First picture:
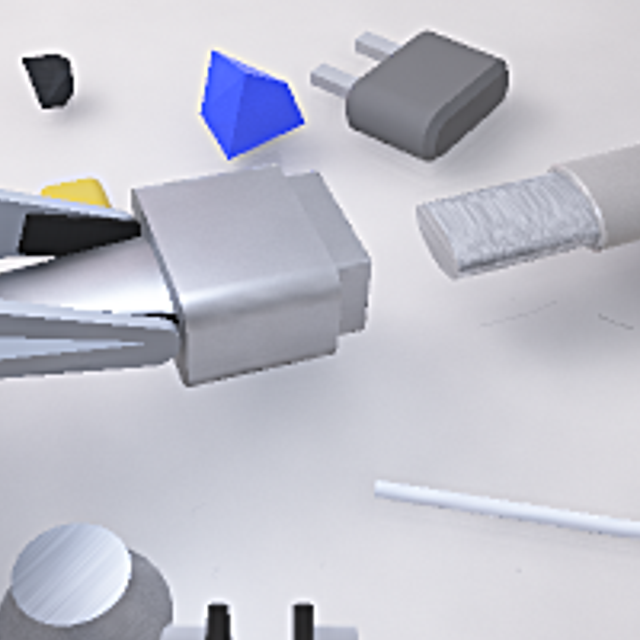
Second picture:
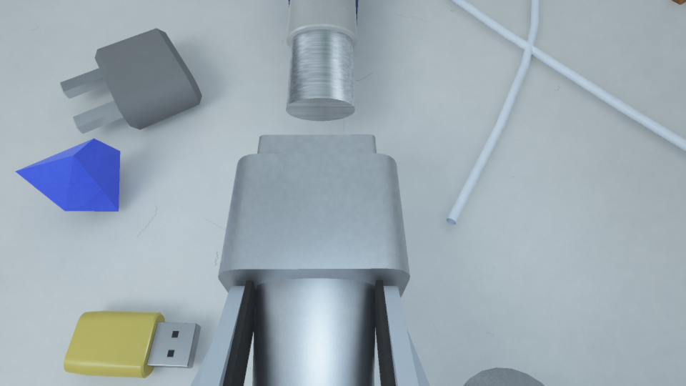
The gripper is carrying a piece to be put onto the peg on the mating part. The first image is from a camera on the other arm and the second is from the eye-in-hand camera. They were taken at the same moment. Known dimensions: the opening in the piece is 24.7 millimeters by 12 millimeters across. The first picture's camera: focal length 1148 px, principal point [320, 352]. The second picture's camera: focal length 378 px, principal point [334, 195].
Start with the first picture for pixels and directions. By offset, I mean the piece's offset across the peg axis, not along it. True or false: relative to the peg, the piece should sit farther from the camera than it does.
True
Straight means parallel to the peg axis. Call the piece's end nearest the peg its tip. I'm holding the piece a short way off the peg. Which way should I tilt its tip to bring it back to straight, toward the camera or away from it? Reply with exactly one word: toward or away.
toward
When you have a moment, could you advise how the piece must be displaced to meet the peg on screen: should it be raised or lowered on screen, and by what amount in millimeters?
Lowered, 3.7 mm
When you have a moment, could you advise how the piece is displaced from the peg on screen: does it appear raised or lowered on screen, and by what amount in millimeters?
Raised, 3.7 mm
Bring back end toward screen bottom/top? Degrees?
Toward screen bottom, 2°
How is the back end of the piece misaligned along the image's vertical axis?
Tilted up
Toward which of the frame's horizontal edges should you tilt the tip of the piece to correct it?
Toward the top edge
